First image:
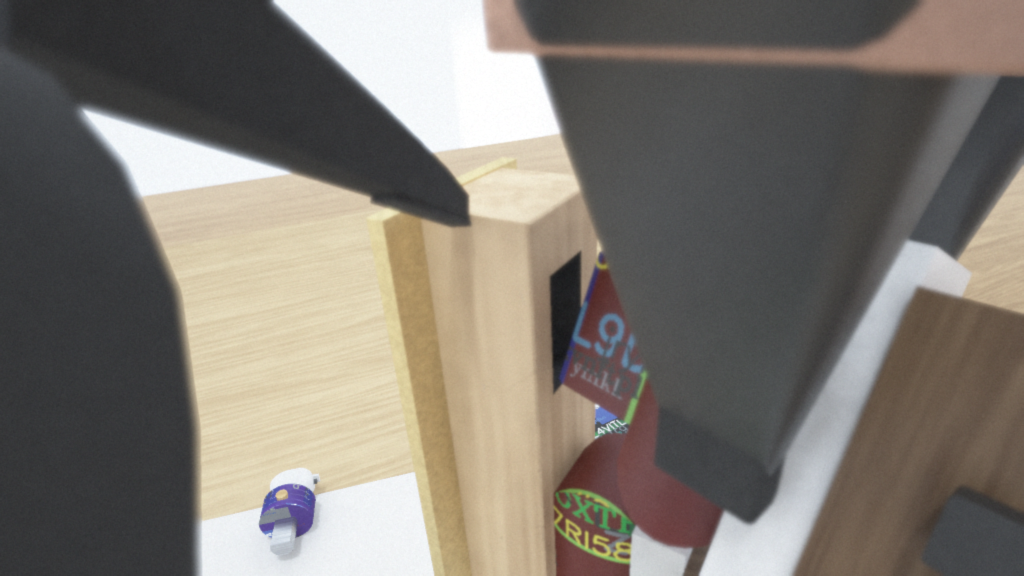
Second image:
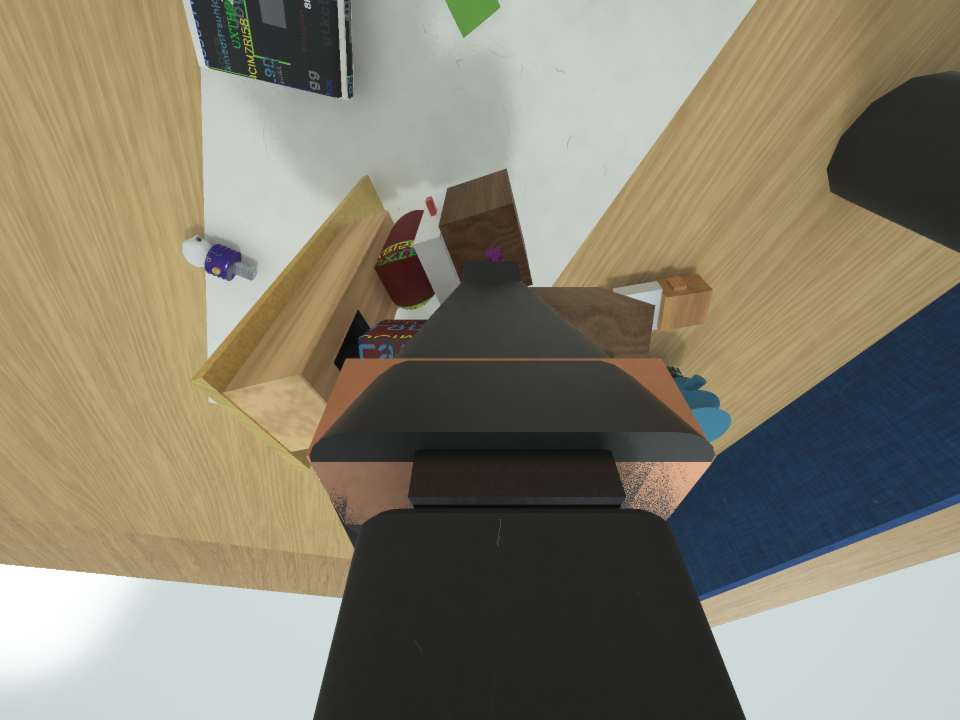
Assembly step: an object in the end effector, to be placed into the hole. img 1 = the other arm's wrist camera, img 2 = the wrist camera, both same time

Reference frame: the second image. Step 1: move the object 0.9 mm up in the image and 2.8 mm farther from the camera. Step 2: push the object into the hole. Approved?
Not yet. Tilt the object's rear end 13.9° up in the image and 10.5° closer to the camera, pivoting on its tip. Twist it 25.2° counterclockwise, as seen from its rear end. Then make that move, and slide it straight in.

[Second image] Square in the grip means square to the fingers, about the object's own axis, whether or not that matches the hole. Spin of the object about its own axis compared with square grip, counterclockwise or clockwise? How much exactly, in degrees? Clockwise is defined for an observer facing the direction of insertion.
Clockwise, 25.2°
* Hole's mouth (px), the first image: (567, 323)
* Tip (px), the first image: (598, 317)
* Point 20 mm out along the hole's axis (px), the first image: (652, 344)
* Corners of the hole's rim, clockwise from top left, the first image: (549, 276), (581, 249), (581, 361), (553, 395)
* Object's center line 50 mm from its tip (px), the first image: (839, 428)
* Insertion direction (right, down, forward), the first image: [-0.85, -0.20, 0.49]
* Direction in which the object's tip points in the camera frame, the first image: [-0.65, -0.32, 0.69]
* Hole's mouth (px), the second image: (357, 349)
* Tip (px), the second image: (372, 347)
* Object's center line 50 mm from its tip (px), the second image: (513, 347)
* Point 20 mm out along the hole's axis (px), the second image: (407, 336)
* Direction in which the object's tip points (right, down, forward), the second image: [-1.00, 0.00, 0.00]
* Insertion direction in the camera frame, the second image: [-0.95, 0.22, 0.20]
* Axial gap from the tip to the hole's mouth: 7.3 mm
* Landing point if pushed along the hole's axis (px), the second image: (354, 352)
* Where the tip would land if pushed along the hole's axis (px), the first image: (568, 310)
